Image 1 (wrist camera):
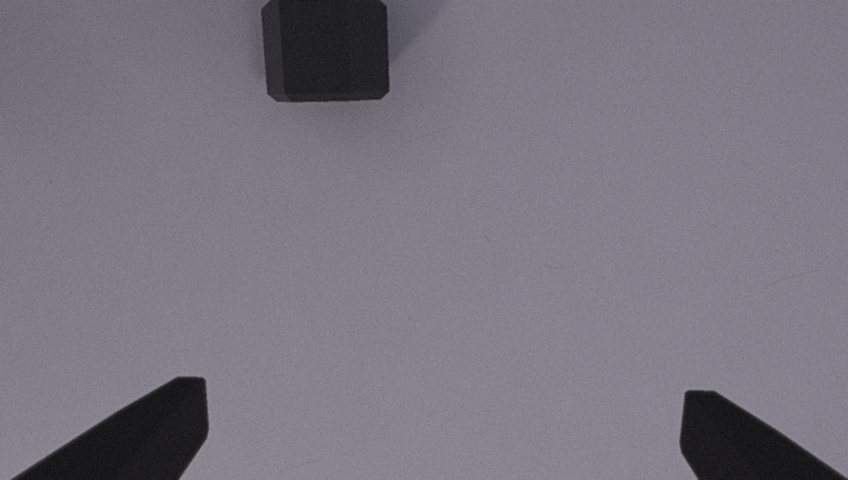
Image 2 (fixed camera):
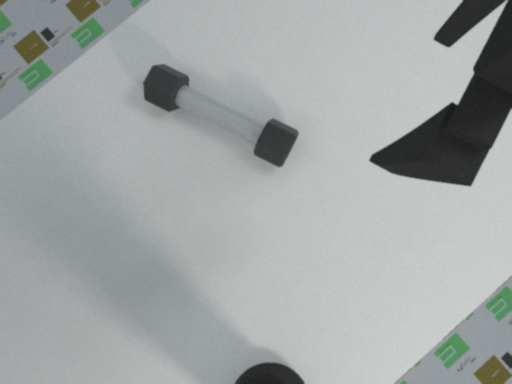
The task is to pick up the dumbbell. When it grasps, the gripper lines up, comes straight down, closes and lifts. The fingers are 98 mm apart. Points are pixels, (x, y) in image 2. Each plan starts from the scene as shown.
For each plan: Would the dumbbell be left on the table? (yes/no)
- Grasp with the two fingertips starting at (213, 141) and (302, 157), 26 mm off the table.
yes
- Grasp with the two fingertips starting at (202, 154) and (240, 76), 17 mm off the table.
no
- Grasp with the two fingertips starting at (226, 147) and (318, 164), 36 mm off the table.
yes
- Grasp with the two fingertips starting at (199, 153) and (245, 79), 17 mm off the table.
no
